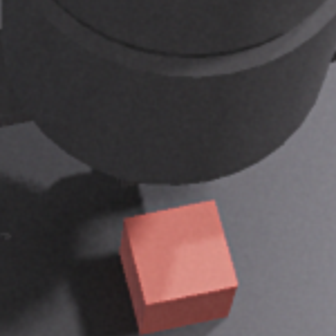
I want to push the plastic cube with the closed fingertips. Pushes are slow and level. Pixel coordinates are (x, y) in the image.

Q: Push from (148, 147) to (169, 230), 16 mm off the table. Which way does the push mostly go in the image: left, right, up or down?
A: down

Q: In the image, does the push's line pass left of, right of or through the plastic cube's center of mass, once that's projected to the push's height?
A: Through it

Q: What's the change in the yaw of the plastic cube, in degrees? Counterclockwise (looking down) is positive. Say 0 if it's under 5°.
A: 0
